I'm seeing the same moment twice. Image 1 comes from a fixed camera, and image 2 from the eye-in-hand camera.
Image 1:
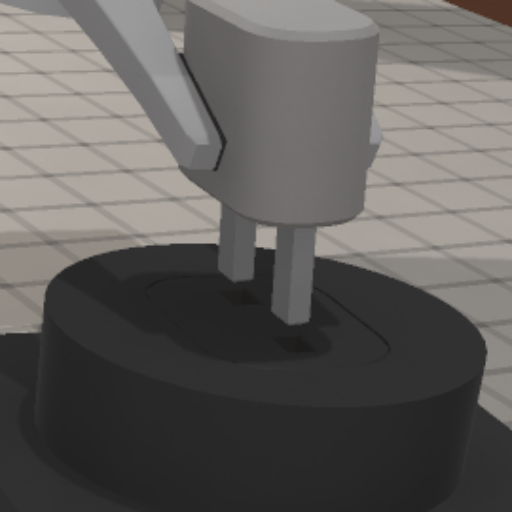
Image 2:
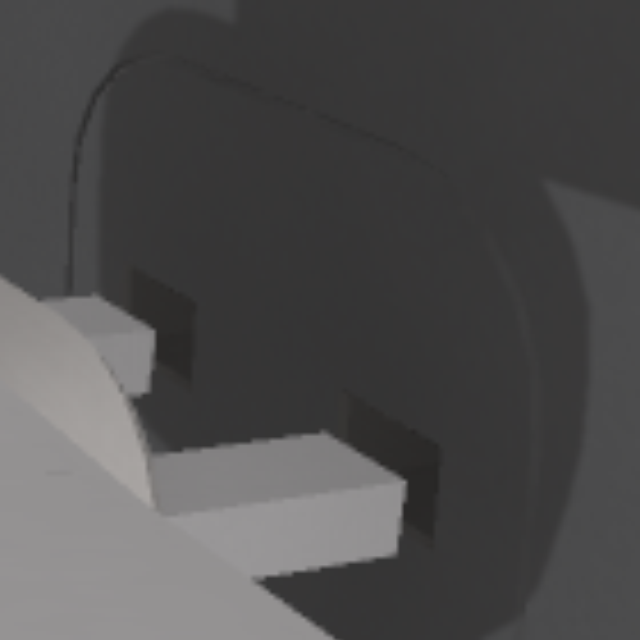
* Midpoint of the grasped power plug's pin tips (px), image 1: (261, 297)
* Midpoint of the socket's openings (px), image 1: (265, 319)
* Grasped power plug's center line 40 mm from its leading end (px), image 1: (277, 61)
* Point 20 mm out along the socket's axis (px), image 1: (281, 205)
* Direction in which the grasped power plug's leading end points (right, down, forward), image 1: [-0.04, 0.87, 0.49]
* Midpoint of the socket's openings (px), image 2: (261, 390)
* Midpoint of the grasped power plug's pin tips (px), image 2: (237, 410)
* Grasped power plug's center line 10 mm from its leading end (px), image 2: (87, 430)
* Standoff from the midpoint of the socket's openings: 3.1 mm
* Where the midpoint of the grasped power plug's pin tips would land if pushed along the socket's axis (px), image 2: (284, 402)
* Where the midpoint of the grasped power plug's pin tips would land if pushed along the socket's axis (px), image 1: (259, 314)
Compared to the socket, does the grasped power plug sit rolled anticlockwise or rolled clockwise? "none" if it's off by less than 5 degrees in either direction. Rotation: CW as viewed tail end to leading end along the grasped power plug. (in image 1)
none
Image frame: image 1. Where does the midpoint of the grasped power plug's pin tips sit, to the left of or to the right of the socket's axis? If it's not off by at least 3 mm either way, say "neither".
neither
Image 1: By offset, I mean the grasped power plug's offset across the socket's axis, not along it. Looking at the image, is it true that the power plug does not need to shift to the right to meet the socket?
No
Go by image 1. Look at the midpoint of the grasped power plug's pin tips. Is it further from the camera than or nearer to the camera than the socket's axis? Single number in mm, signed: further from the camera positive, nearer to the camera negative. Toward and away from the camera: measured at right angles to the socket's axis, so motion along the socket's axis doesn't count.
1.8
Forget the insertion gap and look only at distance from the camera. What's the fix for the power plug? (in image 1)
Move it toward the camera.
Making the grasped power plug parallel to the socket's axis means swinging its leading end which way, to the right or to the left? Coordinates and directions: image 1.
Left
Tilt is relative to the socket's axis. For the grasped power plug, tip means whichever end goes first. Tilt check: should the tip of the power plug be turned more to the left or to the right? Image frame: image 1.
left
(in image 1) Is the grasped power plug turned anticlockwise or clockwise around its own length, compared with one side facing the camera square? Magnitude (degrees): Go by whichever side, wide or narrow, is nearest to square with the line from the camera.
Anticlockwise, 27 degrees
